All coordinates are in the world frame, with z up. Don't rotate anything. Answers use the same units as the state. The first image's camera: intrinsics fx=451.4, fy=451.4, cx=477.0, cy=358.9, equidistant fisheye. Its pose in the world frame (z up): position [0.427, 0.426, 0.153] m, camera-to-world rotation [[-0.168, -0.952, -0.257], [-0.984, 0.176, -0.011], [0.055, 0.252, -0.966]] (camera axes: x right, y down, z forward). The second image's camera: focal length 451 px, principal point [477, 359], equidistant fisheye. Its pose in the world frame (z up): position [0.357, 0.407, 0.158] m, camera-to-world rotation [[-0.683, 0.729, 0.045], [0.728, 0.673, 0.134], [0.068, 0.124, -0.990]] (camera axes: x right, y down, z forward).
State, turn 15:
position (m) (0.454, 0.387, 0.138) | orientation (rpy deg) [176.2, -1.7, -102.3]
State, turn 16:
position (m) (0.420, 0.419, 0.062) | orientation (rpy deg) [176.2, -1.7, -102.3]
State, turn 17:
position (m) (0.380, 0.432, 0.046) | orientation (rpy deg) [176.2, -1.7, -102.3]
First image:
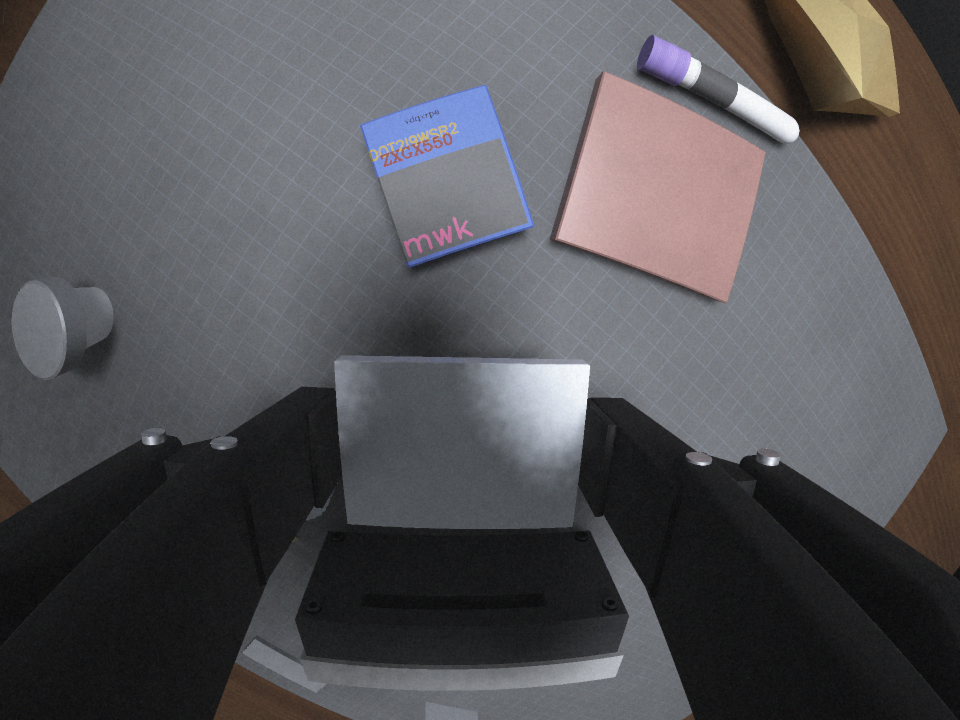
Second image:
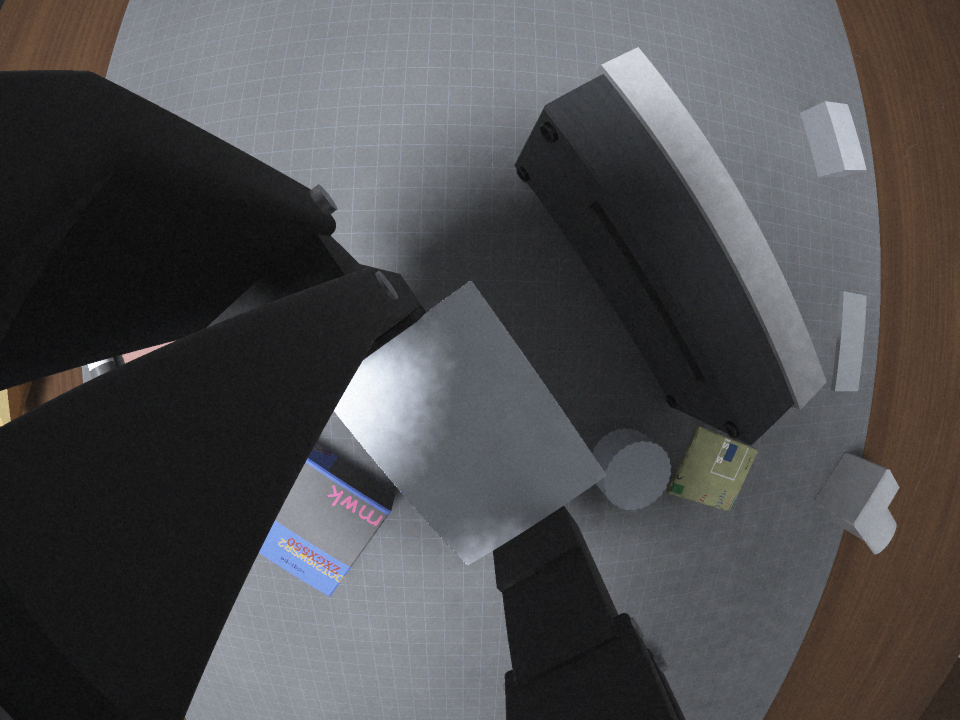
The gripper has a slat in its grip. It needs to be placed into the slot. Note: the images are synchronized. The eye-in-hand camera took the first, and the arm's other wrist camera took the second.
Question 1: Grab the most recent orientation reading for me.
[176.2, -1.7, -102.3]
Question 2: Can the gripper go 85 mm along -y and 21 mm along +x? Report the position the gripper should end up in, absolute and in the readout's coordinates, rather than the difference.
(0.401, 0.347, 0.046)
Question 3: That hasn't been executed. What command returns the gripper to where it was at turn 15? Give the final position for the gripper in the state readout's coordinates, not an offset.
(0.454, 0.387, 0.138)
